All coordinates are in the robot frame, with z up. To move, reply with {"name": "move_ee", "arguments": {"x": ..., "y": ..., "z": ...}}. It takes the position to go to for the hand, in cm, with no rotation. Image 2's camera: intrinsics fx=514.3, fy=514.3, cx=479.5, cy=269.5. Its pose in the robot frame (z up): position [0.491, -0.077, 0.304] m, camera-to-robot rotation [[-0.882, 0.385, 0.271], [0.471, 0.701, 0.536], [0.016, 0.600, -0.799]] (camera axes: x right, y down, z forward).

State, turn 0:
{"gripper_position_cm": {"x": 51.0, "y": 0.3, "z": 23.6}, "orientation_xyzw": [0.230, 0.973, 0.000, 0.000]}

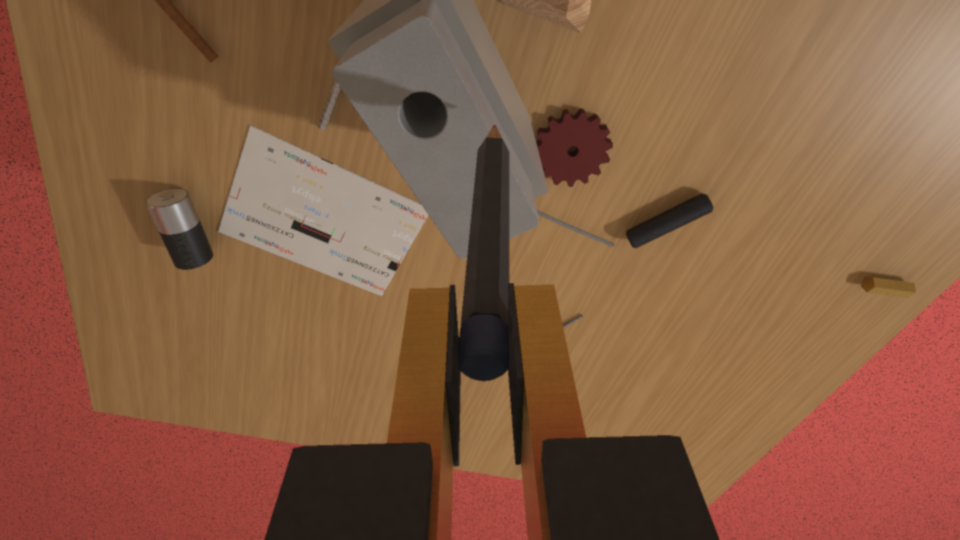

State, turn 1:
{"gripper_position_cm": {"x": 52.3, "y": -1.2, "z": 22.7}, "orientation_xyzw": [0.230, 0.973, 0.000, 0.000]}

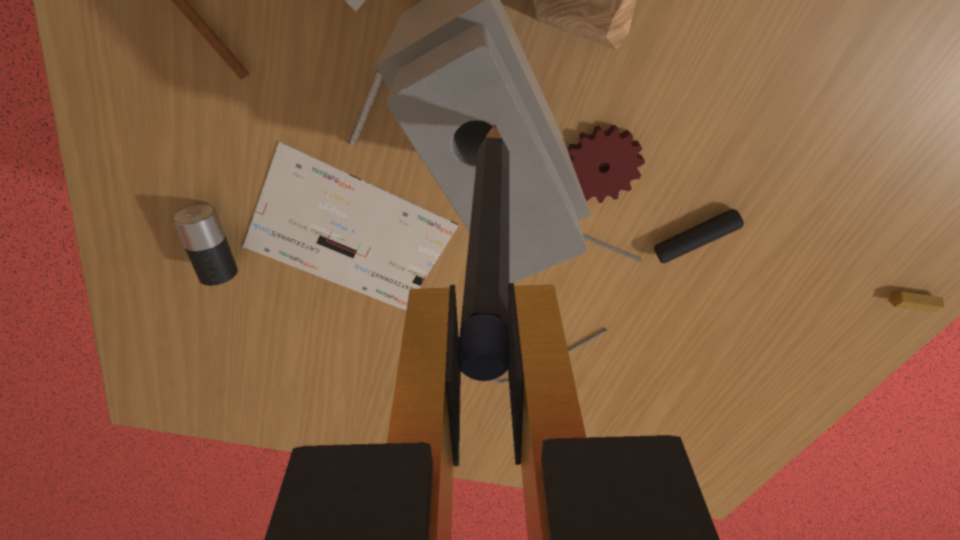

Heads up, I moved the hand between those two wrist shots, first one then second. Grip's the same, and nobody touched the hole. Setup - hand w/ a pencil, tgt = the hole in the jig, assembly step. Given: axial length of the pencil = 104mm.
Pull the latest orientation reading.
[0.230, 0.973, 0.000, 0.000]
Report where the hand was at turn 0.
{"x": 51.0, "y": 0.3, "z": 23.6}
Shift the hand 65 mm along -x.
{"name": "move_ee", "arguments": {"x": 45.8, "y": -1.2, "z": 22.7}}
